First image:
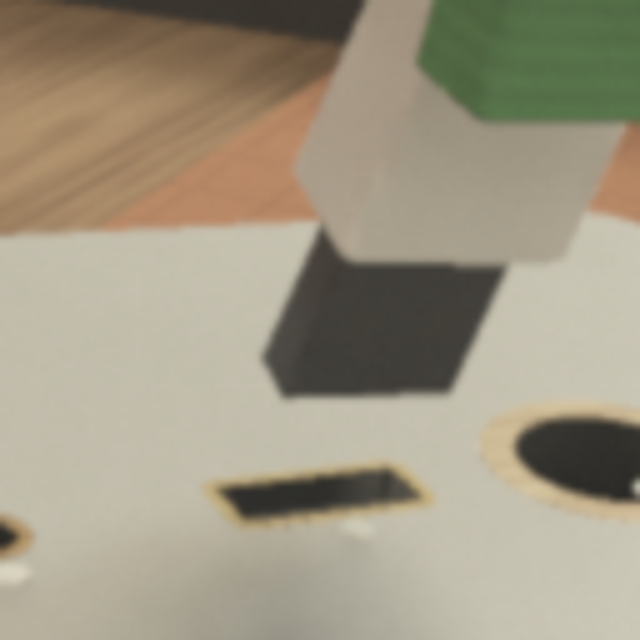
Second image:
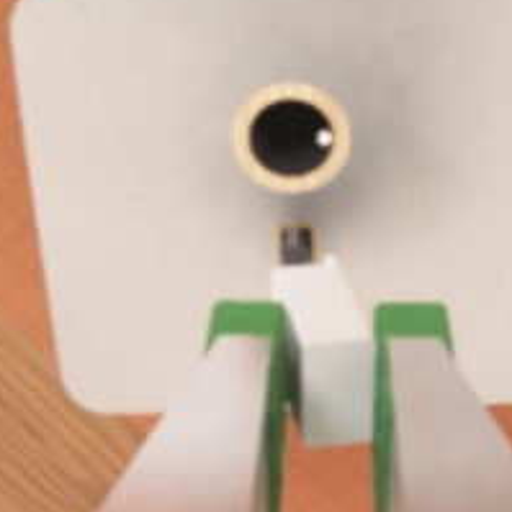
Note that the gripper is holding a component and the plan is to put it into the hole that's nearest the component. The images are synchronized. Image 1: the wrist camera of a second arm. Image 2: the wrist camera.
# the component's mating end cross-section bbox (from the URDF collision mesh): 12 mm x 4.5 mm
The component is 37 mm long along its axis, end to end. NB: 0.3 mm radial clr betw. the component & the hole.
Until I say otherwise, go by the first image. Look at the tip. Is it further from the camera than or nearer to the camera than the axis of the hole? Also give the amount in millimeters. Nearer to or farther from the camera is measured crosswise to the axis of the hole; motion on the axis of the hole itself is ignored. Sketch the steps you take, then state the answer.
The first image: tip at (356, 378), hole at (321, 494)
The second image: tip at (292, 280), hole at (297, 262)
Let g be the gap along the axis, d the offset away from the first image's camera, and s the offset to the right in the first image
s ≈ 0.2 mm
In the first image it looks 7.2 mm out along the axis: 0.9 g + 0.43 d = 7.2
In the second image it looks -0.6 mm across the axis (right is positive): -0.9 d + 0.44 s = -0.6
Solving: g = 7.6 mm, d = 0.8 mm
=> Further, 0.8 mm
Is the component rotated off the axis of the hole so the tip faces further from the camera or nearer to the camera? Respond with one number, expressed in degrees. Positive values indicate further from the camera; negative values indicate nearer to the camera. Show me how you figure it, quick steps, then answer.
If it were straight, the component would be seen about 67° from end-on
It's seen about 59° from end-on
Its rear end leans 67 - 59 = 8° nearer to the camera, so its tip points further from the camera
=> 8
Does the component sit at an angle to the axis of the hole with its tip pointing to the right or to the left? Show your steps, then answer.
Tip at (356, 378)
10 mm back along its center line: (415, 246)
If it were straight, that would be at (396, 231)
The difference has a component of 22.4 px to the right
At about 15.85 px/mm, that's 22.4 / 15.85 = 1.4 mm
Its rear end leans asin(1.4 / 10) = 8° that way, so its tip points to the left
=> Left
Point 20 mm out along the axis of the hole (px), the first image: (402, 199)
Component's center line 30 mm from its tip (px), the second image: (328, 369)
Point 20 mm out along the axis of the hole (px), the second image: (294, 321)
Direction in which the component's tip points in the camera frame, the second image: [-0.18, -0.43, 0.89]
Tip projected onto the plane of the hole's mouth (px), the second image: (294, 259)
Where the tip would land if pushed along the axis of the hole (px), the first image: (325, 489)
